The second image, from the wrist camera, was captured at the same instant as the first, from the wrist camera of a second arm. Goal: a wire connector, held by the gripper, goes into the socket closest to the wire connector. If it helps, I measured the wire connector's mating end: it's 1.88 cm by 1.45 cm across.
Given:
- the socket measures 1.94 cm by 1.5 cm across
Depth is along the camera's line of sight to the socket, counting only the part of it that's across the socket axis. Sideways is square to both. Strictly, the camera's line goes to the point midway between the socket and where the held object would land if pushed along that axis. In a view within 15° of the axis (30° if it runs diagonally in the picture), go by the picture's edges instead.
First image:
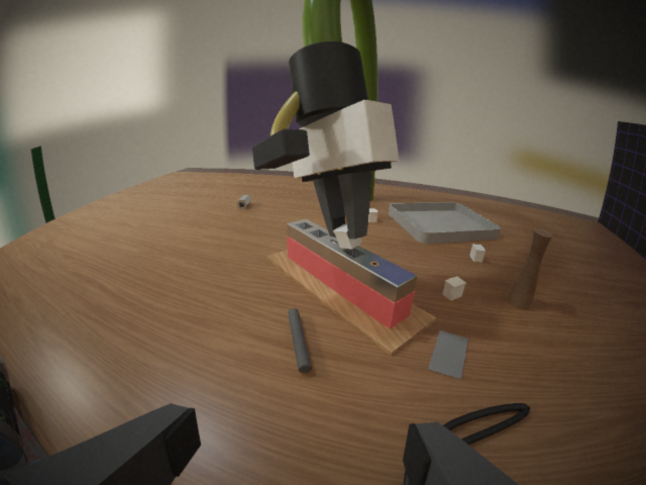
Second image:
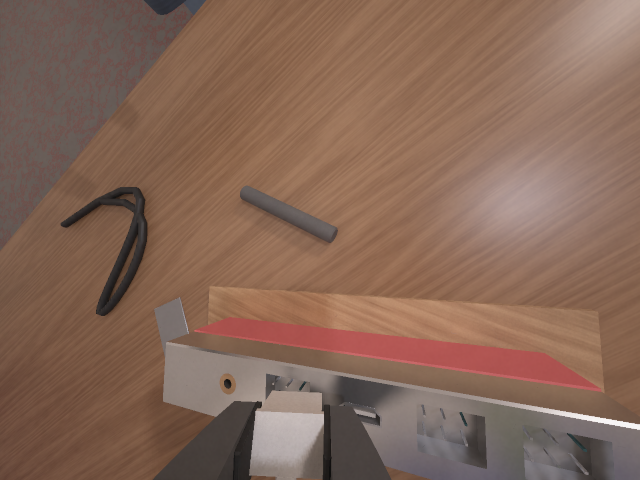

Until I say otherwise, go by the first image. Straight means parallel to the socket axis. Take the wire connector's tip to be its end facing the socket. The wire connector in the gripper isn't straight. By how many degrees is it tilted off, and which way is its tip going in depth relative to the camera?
2°, tip toward the camera
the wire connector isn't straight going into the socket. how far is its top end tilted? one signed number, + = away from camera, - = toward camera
+2°
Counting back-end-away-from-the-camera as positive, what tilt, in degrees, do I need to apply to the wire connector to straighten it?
-2 degrees
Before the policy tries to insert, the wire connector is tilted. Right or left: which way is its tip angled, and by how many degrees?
Right, 22 degrees
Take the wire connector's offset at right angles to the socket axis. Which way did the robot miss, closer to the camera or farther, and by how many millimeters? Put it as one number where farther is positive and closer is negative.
+5.7 mm
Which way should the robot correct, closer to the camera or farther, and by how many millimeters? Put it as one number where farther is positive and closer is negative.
-5.7 mm
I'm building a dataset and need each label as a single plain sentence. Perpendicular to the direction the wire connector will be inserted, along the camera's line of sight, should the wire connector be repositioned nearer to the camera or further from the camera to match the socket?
It should be repositioned nearer to the camera.
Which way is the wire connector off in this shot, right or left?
It's off to the left.
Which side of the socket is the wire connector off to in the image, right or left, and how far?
Left, 3.1 mm
